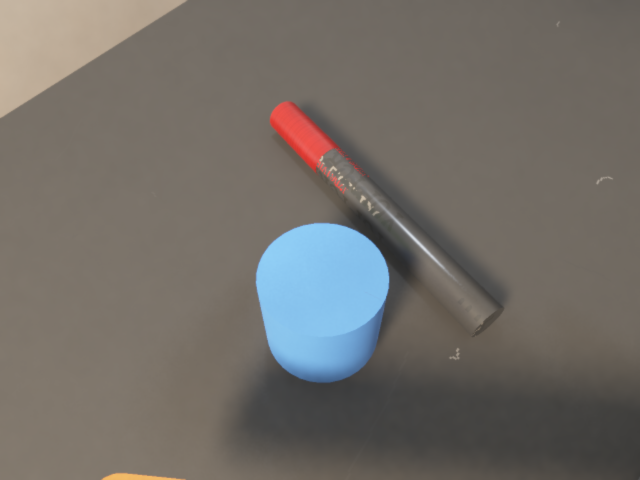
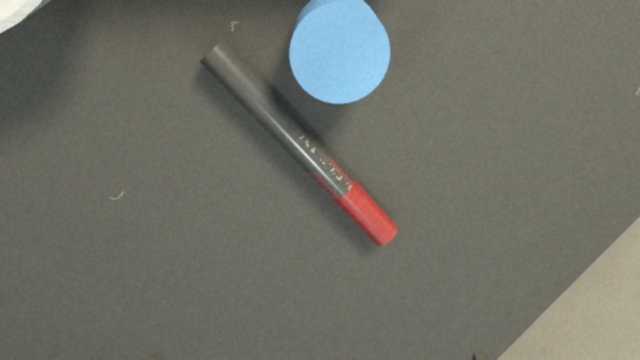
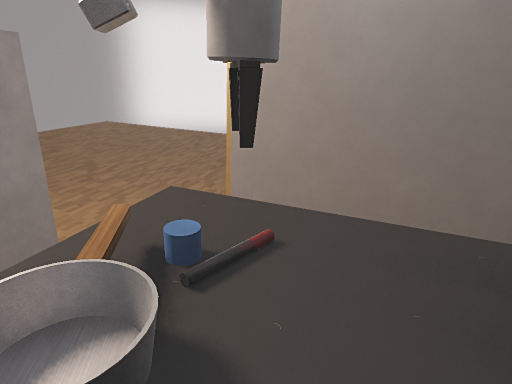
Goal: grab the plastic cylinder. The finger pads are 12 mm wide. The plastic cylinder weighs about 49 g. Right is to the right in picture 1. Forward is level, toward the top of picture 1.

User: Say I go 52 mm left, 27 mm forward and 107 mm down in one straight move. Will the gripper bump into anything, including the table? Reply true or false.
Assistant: false
